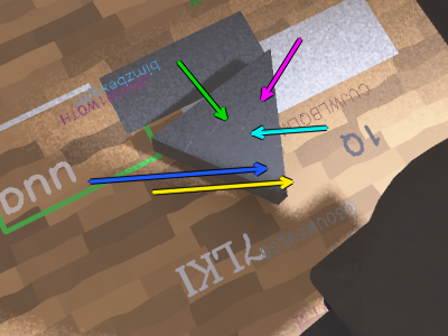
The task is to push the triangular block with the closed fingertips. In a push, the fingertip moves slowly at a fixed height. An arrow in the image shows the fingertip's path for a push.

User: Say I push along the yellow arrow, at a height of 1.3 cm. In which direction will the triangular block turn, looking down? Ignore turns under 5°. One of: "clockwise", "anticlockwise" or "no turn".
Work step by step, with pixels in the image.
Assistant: The push goes from (153, 192) to (290, 182).
In the image, it goes mostly right.
The center of mass is at (233, 133).
The push's line passes below the center of mass.
Pushing right, below the center of mass, turns it counterclockwise.
Answer: anticlockwise
